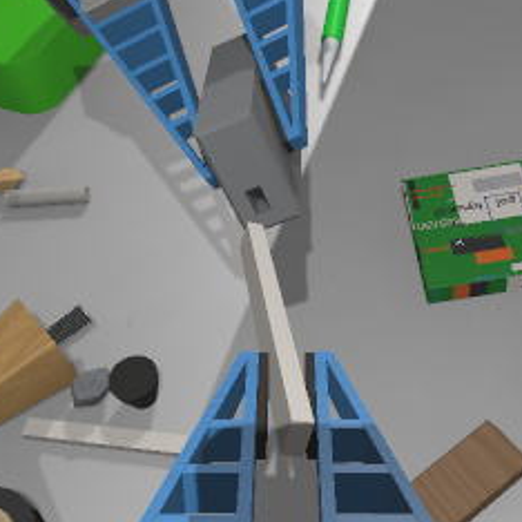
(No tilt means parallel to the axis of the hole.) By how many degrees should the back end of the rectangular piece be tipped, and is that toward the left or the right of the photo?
7°, toward the left.

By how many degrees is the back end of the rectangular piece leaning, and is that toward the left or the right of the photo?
7°, toward the right.

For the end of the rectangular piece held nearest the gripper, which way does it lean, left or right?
right

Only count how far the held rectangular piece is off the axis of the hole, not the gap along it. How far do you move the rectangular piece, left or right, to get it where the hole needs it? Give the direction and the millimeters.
1.2 mm right

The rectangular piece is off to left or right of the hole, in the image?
Left

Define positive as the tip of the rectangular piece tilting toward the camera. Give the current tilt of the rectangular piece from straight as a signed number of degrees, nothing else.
-5

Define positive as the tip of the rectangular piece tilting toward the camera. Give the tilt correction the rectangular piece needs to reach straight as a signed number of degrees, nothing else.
5

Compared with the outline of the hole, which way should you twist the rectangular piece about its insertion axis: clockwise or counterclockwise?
Twist it counterclockwise.

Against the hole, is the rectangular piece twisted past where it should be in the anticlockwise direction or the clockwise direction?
clockwise

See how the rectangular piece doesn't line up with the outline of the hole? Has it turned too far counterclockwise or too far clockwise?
clockwise

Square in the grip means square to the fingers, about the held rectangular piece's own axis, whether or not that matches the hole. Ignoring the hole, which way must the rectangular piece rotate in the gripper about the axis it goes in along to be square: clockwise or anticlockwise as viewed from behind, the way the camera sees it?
anticlockwise

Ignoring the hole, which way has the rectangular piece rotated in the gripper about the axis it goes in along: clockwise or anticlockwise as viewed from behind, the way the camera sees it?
clockwise

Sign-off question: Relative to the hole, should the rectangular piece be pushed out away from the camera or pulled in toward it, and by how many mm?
In toward the camera, 3.9 mm

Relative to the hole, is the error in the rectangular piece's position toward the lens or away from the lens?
Away from the lens
